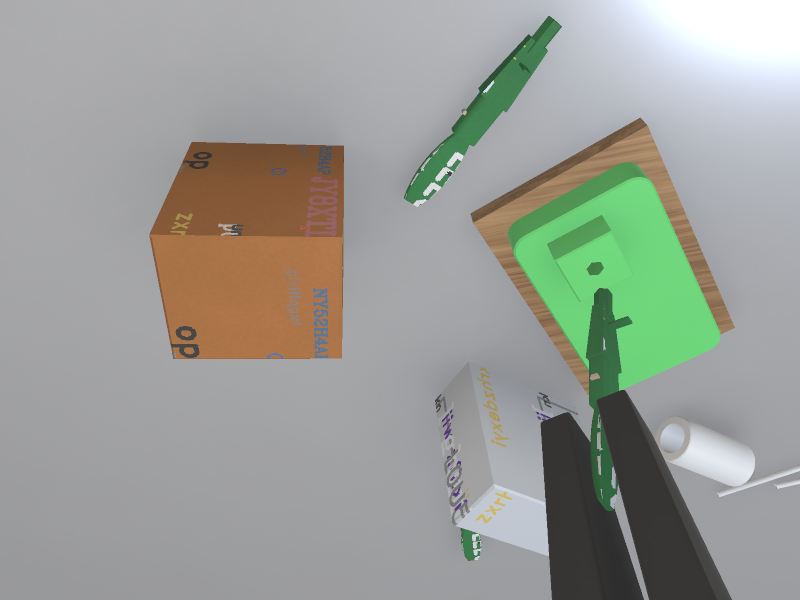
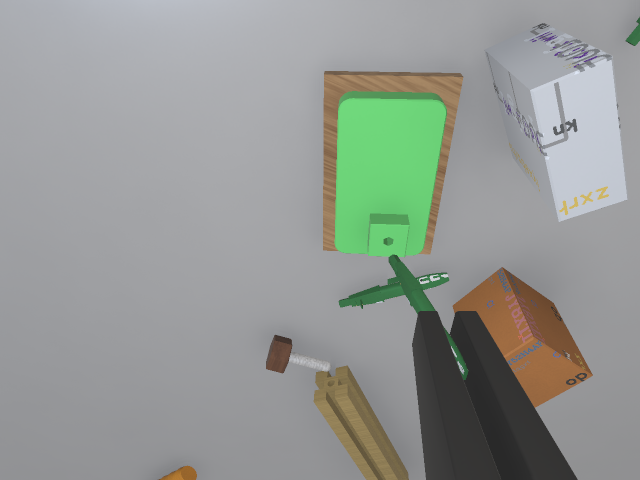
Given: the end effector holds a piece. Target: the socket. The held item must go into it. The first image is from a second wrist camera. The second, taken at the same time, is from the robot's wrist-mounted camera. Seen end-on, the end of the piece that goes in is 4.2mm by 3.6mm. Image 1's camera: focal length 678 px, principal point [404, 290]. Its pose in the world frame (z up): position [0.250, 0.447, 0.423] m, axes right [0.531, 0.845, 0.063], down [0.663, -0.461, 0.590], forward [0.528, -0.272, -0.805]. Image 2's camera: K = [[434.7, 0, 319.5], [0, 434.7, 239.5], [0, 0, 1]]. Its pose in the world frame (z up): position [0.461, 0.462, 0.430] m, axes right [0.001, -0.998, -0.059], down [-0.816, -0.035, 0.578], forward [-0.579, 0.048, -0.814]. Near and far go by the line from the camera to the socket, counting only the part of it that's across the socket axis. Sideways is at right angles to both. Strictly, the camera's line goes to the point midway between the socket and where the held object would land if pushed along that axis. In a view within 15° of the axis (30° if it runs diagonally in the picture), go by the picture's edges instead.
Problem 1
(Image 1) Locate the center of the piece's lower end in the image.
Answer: [603, 293]
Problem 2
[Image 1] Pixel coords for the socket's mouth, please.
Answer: [595, 268]
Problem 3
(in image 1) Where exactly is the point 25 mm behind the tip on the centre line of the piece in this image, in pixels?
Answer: [603, 376]
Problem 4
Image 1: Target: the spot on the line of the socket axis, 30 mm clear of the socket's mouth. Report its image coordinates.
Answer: [636, 347]
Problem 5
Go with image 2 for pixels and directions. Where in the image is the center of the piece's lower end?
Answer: [392, 258]
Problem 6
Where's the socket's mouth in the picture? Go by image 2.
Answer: [388, 241]
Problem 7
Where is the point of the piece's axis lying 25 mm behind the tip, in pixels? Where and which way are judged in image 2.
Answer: [420, 303]
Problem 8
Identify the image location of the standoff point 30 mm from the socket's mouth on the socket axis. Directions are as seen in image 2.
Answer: [394, 292]
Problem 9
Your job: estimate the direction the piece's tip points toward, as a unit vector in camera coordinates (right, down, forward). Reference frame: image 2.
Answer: [-0.24, -0.57, 0.79]
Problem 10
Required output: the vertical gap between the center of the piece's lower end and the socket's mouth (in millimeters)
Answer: 10.2
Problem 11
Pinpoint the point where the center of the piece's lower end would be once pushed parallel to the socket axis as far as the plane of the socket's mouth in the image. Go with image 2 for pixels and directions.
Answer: [390, 242]
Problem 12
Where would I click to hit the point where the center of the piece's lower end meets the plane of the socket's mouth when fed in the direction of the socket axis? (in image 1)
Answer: [590, 269]
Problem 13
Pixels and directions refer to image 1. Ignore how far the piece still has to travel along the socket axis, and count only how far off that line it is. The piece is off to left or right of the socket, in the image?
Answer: Left
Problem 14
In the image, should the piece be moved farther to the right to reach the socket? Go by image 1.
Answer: Yes
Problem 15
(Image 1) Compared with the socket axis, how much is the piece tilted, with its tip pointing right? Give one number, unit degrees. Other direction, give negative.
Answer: 17
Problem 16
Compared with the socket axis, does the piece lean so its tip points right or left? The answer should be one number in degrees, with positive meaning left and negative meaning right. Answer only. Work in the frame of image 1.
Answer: -17
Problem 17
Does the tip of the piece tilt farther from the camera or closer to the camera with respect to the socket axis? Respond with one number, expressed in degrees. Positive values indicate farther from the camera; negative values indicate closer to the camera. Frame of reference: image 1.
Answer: 0
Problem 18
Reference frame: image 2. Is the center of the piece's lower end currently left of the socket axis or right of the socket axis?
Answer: right
